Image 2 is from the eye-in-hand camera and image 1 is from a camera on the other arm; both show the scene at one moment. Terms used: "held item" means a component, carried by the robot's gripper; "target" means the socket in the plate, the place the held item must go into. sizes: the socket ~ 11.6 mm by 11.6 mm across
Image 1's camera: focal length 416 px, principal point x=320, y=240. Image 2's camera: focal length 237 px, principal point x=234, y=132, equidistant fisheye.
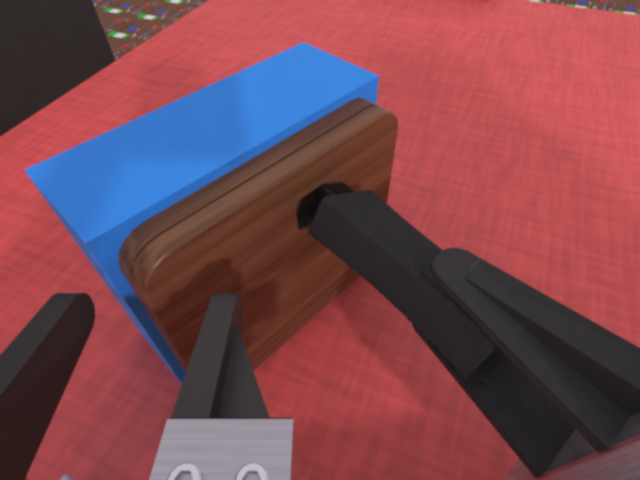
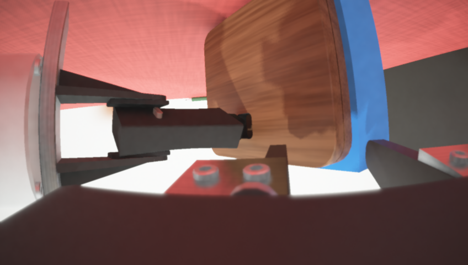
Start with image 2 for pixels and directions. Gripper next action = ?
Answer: Swing the component's rear end 3° toward the bottom of the picture and 4° away from the viewer, pivoting on its tip. Twist it 27° anticlockwise, as seen from its rear end. Shift the component 0.0050 m toward the viewer. Then slide it straight in.

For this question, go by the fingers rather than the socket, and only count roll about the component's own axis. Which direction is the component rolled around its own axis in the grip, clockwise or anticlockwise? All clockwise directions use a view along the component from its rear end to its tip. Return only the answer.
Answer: clockwise

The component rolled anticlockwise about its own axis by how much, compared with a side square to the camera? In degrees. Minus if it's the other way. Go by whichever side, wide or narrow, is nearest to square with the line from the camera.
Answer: -25

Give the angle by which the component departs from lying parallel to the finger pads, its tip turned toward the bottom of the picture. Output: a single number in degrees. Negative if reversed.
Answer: 0
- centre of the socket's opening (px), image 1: x=312, y=207
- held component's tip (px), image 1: x=326, y=198
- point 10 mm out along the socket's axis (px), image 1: x=338, y=225
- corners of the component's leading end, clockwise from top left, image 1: x=321, y=184, x=345, y=182, x=331, y=211, x=308, y=215
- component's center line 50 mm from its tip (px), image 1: x=468, y=317
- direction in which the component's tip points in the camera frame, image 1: [-0.65, -0.60, 0.46]
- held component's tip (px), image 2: x=237, y=127
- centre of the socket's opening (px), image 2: x=244, y=126
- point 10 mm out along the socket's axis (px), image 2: x=226, y=127
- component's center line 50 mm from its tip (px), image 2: x=136, y=128
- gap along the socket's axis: 0.0007 m
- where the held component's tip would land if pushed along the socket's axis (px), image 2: x=238, y=126
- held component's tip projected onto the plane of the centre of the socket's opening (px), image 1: x=325, y=197

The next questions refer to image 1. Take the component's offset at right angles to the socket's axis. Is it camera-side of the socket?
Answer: No.

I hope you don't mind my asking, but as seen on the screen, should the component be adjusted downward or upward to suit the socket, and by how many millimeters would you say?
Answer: Downward, 4.2 mm

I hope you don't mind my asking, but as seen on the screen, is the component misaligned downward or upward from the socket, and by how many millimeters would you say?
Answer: Upward, 4.2 mm

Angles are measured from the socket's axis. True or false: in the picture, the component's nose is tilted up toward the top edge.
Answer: True
